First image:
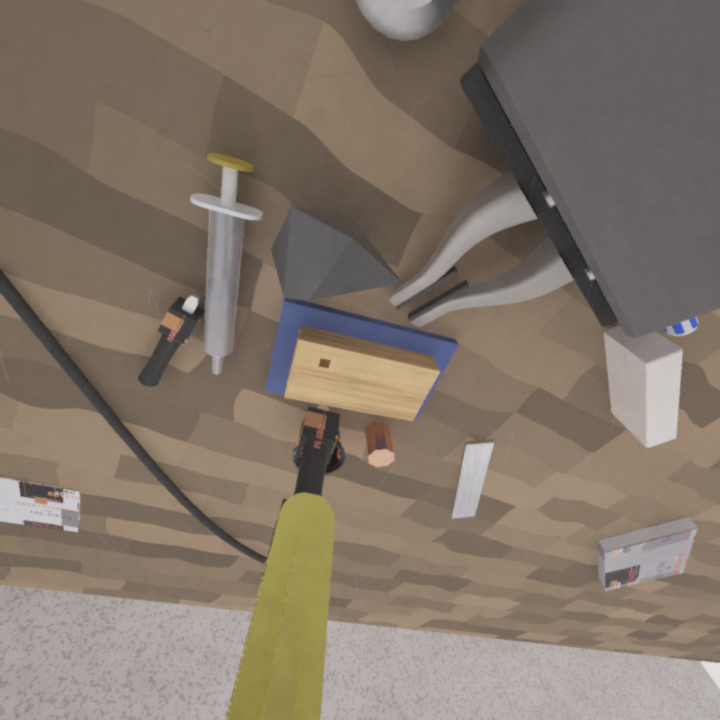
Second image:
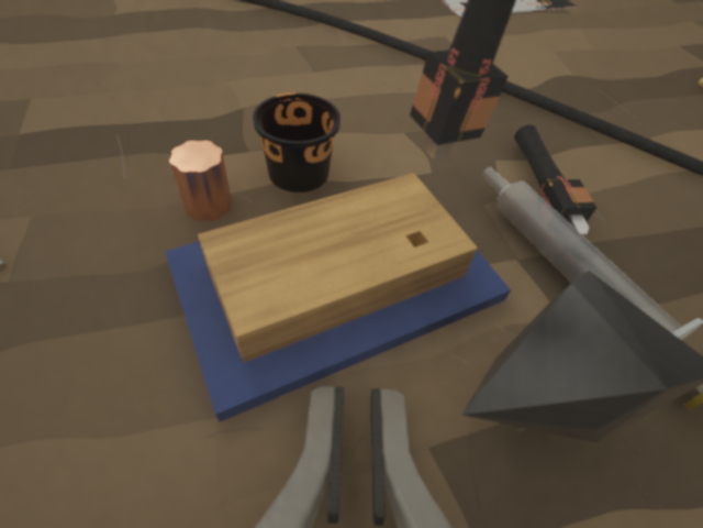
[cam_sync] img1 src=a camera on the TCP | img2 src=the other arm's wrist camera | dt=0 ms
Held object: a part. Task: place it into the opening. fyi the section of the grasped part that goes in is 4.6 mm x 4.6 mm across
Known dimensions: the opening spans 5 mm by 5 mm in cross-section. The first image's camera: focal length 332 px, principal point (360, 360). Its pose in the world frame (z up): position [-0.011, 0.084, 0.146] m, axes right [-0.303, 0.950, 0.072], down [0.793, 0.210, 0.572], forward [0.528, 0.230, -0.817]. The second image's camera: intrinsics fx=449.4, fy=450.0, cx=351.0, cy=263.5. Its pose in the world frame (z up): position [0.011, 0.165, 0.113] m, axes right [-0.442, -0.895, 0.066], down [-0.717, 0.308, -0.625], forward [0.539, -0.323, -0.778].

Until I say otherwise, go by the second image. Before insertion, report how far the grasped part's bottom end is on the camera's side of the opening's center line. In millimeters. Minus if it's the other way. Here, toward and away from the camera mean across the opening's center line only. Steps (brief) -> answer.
The second image: tip at (434, 154), opening at (417, 238)
The first image: tip at (322, 407), opening at (324, 363)
Let g be the gap along the axis, d the offset away from the second image's camera, and s the offset to the right in the second image
s ≈ -1.2 mm
In the second image it looks 20.4 mm out along the axis: 0.69 g + 0.72 d + 0.01 s = 20.4
In the first image it looks -0.2 mm across the axis (right is positive): -0.82 d - 0.57 s = -0.2
Solving: g = 28.5 mm, d = 1.1 mm
Final answer: -1.1
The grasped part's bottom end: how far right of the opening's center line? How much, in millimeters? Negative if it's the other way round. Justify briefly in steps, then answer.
Tip at (434, 154), opening at (417, 238)
Gap along the axis ≈ 28.3 mm
Pushed straight in, it lands at (413, 235)
Its miss has a component of 4.3 px left
Scale that way ≈ 3.52 px/mm
Offset = 4.3 / 3.52 = 1.2 mm
Final answer: -1.2
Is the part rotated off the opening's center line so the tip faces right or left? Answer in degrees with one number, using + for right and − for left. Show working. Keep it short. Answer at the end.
Tip at (434, 154)
30 mm back along its center line: (483, 23)
If it were straight, that would be at (468, 23)
The difference has a component of 15.0 px right
At about 5.41 px/mm, that's 15.0 / 5.41 = 2.8 mm
Its back end leans asin(2.8 / 30) = 5° that way, so its tip points left
Final answer: -5
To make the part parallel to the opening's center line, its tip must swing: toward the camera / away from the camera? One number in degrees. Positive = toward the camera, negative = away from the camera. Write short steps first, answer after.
If it were straight, the part would be seen about 54° from end-on
It's seen about 57° from end-on
Its back end leans 57 - 54 = 3° away from the camera, so its tip points toward the camera
Final answer: -3
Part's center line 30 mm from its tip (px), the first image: (312, 468)
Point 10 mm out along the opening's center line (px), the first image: (324, 376)
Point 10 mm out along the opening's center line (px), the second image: (423, 214)
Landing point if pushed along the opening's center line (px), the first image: (324, 366)
